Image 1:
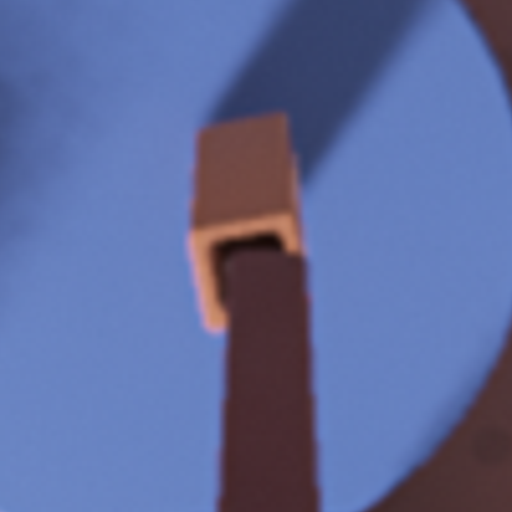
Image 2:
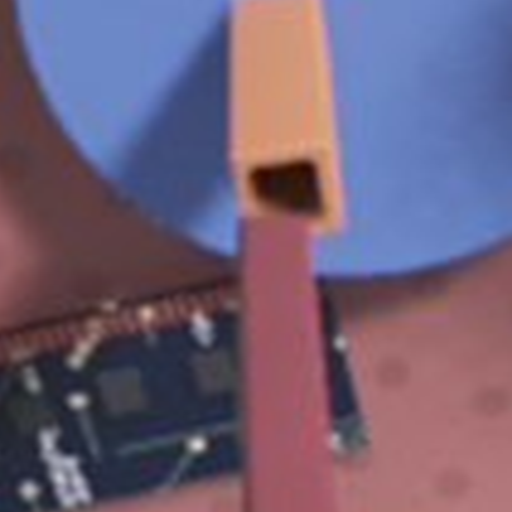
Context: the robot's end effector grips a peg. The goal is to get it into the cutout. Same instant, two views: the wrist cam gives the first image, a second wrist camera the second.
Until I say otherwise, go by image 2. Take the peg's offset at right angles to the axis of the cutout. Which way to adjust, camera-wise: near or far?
Near.
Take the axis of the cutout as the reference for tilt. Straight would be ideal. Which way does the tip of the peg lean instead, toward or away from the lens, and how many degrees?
Away from the lens, 2°
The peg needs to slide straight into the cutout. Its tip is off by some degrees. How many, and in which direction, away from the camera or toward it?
2 degrees, away from the camera.
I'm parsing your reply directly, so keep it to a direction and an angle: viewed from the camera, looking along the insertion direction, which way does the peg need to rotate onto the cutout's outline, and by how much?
counterclockwise 10°
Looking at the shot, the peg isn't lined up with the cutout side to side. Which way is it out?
Left
